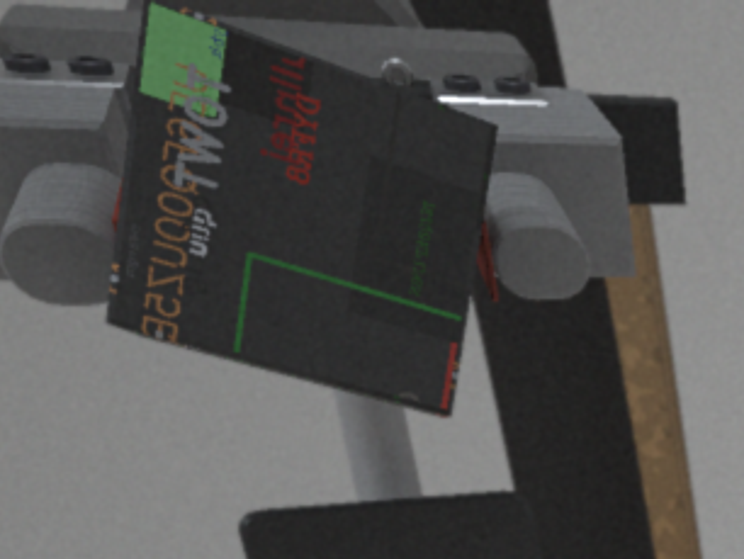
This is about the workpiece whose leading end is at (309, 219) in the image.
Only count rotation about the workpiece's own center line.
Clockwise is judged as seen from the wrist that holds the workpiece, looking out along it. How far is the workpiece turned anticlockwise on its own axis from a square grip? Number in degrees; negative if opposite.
19
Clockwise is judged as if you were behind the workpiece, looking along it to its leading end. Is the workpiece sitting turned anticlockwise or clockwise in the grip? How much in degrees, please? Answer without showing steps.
Anticlockwise, 19 degrees
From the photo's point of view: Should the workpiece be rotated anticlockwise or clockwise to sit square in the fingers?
Anticlockwise
